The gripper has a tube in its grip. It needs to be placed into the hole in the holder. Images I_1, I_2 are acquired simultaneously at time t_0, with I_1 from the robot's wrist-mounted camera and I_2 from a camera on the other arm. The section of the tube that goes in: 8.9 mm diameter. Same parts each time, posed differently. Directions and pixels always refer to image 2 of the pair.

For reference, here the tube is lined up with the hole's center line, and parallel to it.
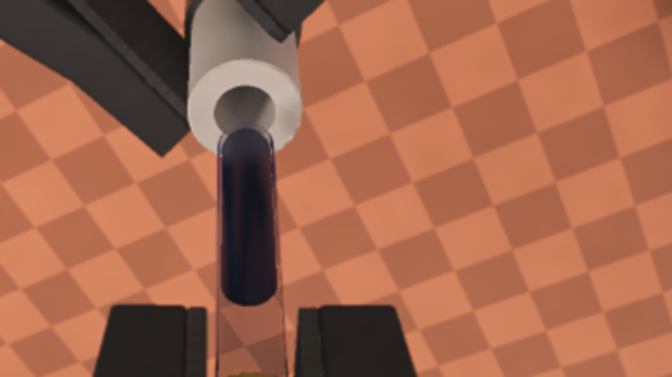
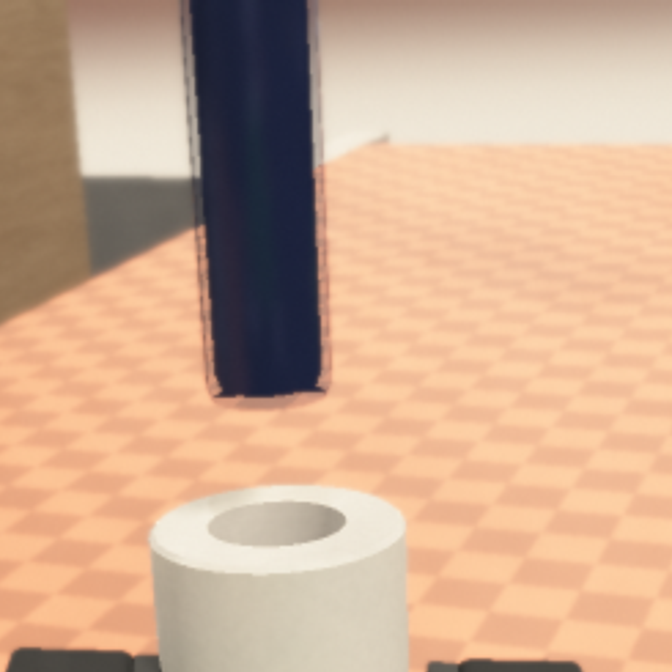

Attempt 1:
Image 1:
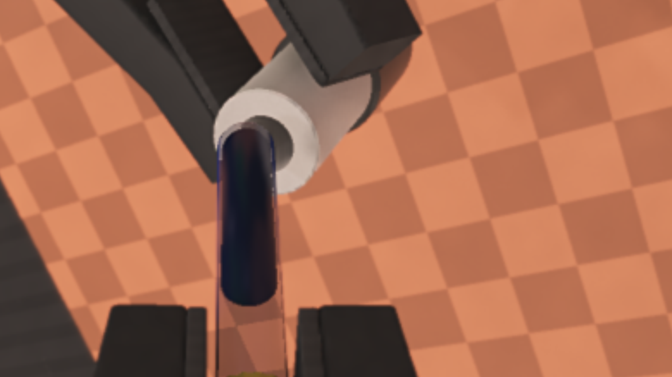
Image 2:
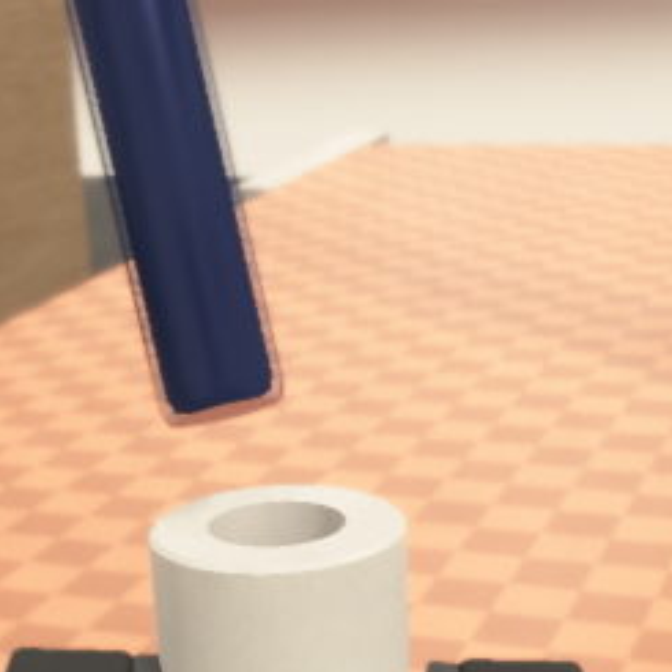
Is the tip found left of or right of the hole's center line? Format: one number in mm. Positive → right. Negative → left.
-3.1
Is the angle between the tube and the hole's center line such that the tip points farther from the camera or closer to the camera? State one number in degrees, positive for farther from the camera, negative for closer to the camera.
-22
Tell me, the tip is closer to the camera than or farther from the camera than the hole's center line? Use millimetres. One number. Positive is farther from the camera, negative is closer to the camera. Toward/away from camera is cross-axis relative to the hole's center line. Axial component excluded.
-2.4
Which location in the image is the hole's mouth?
(276, 523)

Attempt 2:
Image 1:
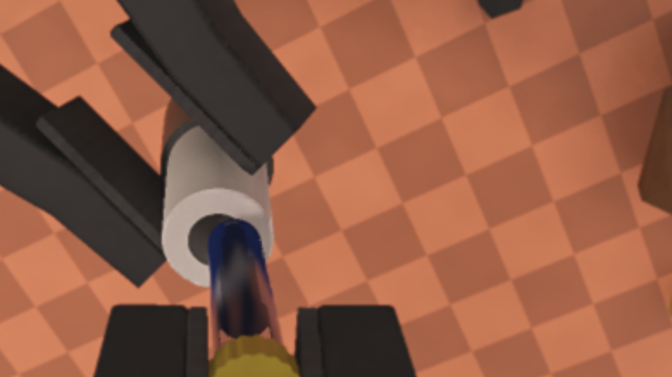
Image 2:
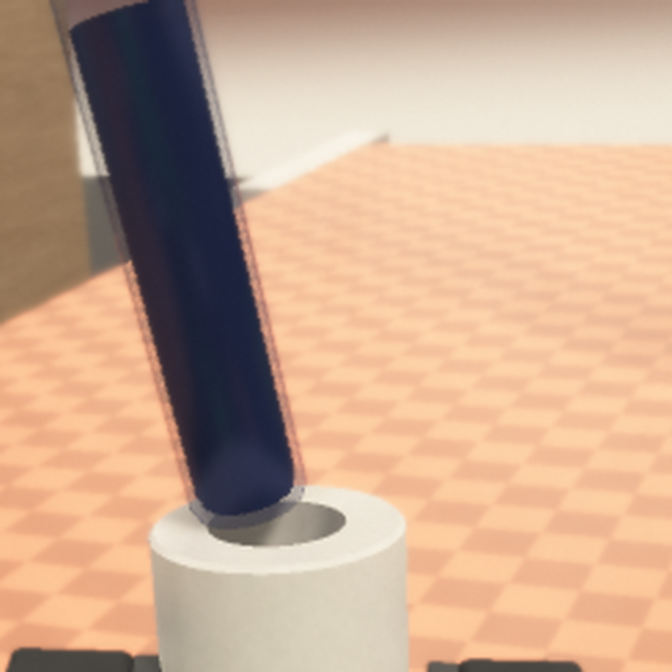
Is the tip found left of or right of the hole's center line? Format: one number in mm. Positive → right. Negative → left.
-1.8
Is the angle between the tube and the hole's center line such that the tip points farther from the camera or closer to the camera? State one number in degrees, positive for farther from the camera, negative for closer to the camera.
7
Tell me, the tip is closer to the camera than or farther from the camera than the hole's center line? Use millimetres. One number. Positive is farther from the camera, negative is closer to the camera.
2.1
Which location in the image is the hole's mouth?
(276, 523)

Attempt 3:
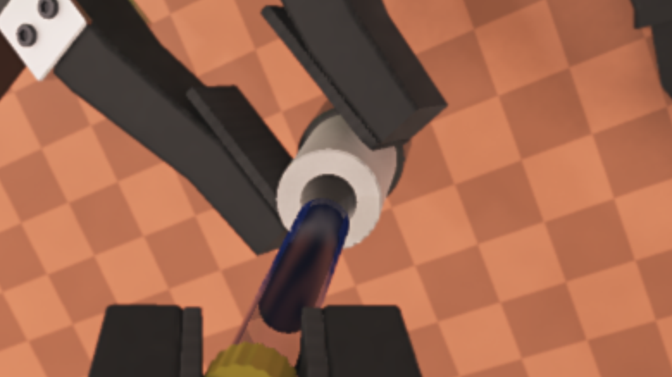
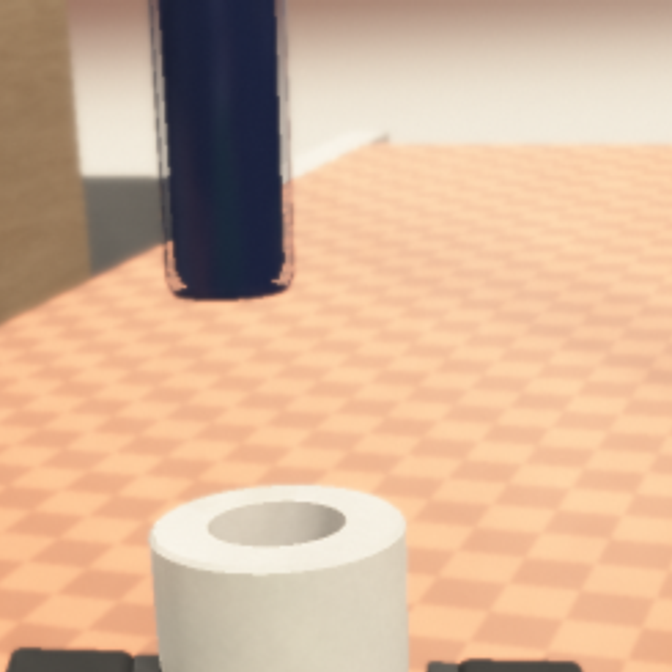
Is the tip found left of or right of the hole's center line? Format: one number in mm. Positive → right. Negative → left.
-2.3
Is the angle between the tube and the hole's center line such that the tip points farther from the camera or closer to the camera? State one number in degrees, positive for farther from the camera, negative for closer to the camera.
-1
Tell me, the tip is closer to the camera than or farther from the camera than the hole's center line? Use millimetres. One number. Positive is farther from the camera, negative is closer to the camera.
0.1
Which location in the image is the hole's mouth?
(276, 523)

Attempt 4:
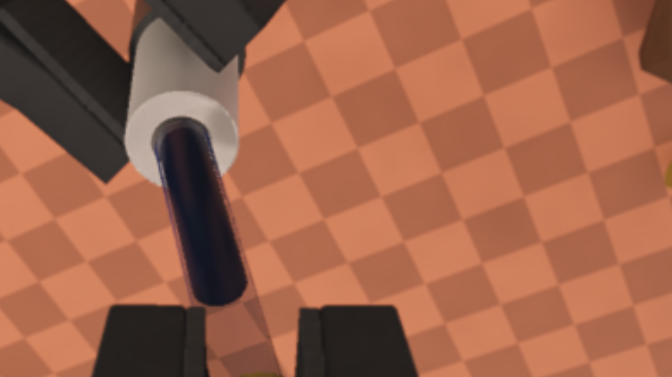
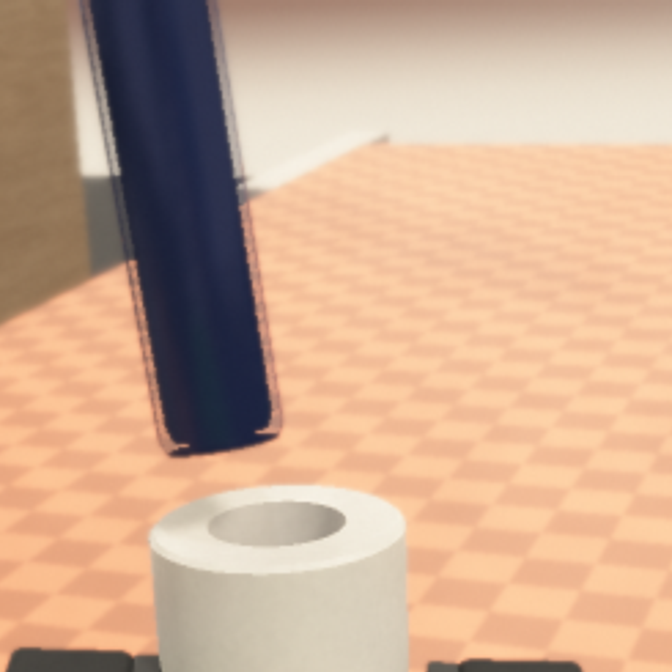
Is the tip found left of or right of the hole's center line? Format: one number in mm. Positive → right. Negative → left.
-3.4
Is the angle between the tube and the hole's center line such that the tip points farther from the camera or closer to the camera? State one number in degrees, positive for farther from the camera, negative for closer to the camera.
-8
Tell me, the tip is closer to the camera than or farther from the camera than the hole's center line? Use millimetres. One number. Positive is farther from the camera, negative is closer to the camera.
-2.5
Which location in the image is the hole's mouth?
(276, 523)

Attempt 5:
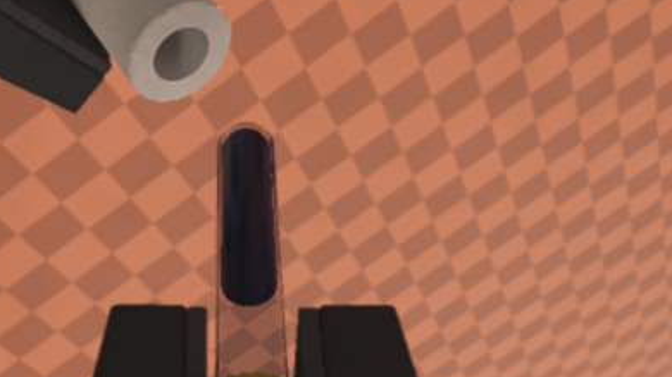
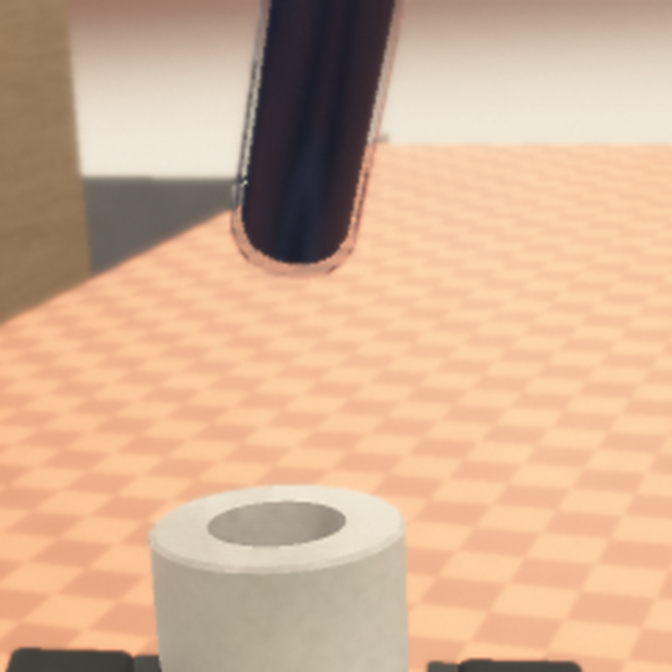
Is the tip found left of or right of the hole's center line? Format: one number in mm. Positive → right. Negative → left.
2.1
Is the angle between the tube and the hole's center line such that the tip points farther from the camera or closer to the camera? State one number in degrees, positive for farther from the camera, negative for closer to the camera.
29
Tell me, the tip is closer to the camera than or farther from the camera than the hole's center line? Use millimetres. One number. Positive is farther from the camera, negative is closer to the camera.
4.0
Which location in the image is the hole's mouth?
(276, 523)
